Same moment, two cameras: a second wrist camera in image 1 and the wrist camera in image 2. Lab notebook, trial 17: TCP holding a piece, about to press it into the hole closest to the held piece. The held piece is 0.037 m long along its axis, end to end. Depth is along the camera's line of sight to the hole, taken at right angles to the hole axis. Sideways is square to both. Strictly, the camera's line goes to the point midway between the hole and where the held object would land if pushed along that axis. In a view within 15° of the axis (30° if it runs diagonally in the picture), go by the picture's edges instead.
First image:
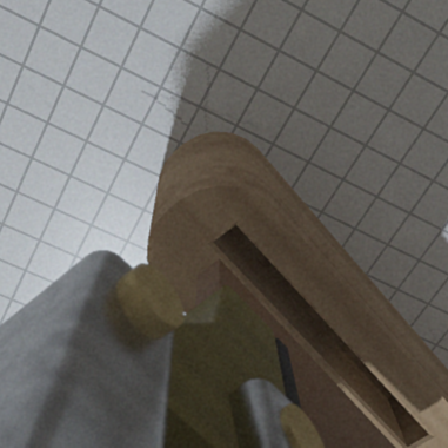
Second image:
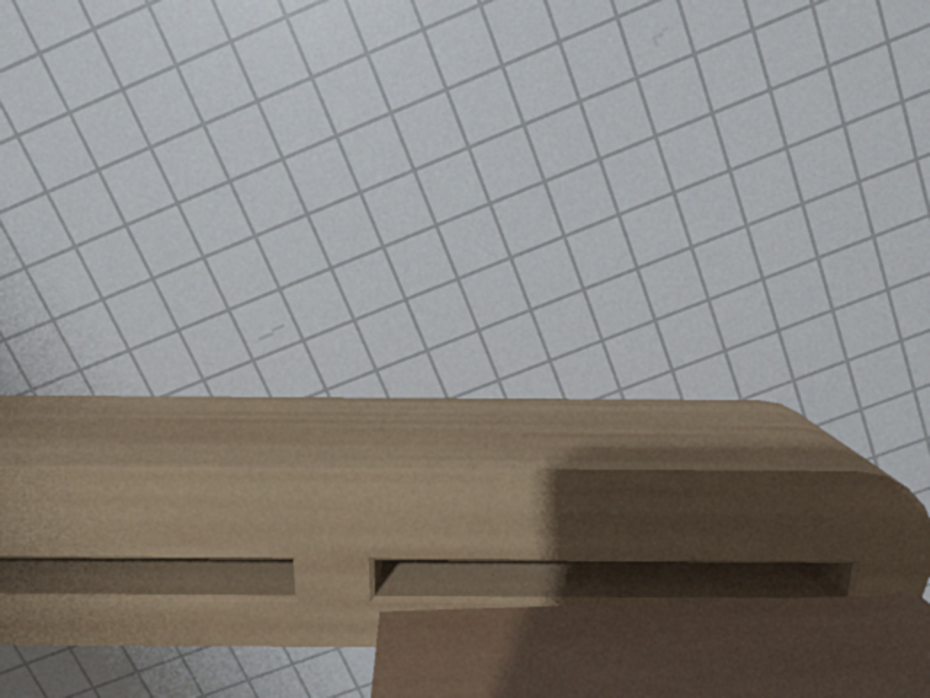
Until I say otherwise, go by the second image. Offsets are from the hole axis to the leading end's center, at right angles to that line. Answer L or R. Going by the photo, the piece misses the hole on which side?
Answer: R
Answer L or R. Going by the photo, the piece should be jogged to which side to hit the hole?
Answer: L
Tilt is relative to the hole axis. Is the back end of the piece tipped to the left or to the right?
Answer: right
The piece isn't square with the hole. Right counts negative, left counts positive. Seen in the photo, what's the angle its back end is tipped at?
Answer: -3°
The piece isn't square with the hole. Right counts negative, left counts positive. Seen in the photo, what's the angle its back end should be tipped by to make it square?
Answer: 3°
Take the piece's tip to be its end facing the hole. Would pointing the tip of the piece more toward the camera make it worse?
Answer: Yes
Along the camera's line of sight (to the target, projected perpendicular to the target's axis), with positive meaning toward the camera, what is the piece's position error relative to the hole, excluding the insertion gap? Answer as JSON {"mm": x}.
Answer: {"mm": 1}
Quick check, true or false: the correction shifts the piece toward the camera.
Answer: False
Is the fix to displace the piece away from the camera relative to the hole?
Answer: Yes
